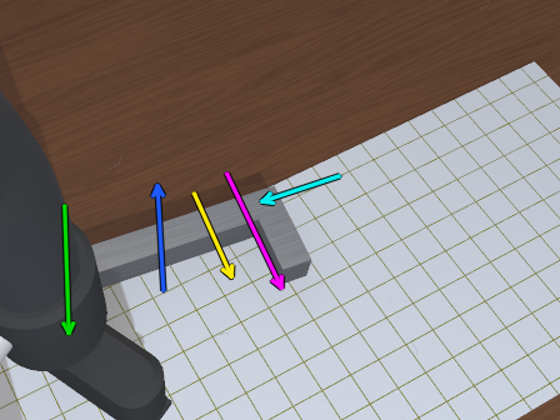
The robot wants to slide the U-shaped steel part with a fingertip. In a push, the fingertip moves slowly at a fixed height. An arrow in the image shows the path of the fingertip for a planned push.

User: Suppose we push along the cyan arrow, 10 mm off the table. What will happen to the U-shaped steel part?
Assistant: It slides along with almost no turn.
